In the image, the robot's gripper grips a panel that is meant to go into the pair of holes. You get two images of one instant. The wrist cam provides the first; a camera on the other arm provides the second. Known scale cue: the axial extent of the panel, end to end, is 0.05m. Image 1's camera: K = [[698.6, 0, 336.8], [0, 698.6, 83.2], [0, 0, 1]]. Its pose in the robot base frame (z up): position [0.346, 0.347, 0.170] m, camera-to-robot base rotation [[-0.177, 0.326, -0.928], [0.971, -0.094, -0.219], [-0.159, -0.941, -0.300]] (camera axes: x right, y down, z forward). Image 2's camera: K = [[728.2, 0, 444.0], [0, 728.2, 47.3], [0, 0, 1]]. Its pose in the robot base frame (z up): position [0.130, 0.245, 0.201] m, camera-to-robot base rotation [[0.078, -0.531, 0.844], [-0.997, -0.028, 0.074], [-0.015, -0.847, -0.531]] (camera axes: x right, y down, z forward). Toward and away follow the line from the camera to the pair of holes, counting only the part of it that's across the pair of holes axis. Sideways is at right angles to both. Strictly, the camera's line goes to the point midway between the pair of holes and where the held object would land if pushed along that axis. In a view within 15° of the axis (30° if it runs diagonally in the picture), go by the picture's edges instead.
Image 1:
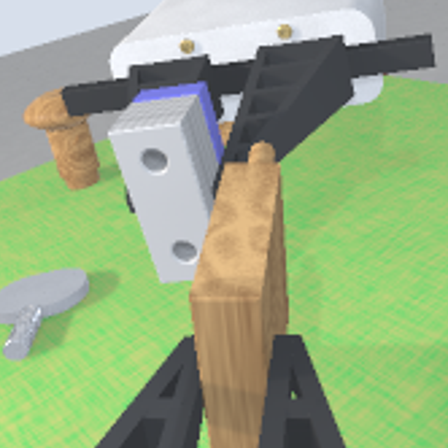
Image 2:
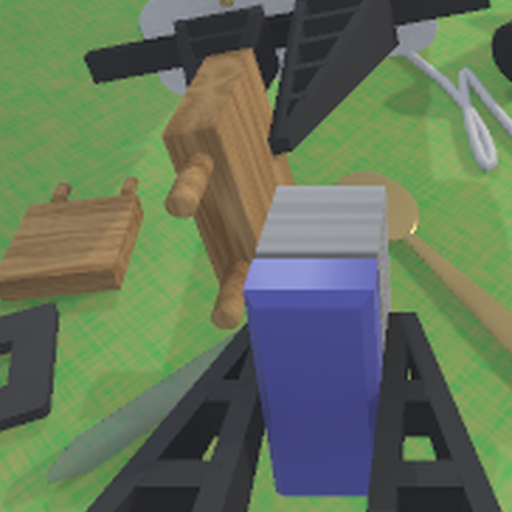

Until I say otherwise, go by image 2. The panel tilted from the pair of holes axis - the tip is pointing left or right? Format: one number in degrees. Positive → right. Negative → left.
+3
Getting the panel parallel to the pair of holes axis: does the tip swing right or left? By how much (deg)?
Left, 3 degrees
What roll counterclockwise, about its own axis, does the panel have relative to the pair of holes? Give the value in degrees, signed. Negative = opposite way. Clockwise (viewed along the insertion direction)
-10
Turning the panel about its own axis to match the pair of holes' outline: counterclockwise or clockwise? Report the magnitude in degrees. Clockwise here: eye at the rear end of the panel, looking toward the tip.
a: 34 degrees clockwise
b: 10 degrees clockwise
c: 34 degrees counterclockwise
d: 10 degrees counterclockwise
d
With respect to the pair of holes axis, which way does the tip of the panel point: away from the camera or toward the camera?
Toward
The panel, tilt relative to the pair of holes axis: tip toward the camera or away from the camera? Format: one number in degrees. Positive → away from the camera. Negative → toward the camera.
-4
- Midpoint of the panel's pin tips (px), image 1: (266, 199)
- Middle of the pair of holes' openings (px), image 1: (169, 208)
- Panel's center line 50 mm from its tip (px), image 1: (235, 388)
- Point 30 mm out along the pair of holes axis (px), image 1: (122, 297)
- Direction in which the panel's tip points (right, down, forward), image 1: [0.01, -0.45, 0.89]
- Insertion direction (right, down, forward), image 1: [0.08, -0.41, 0.91]
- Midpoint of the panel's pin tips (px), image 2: (203, 266)
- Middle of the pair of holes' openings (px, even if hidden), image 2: (340, 285)
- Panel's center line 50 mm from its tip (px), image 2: (253, 125)
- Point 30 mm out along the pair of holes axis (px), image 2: (358, 178)
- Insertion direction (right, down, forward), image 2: [0.00, 0.44, -0.90]
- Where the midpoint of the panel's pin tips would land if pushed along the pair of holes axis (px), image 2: (198, 278)
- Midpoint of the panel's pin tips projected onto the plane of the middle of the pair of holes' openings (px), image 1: (268, 192)
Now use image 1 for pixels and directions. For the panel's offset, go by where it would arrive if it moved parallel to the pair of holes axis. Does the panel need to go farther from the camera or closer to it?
Farther from the camera, by 14.5 mm.
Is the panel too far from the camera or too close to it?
Too close to the camera, by 14.5 mm.
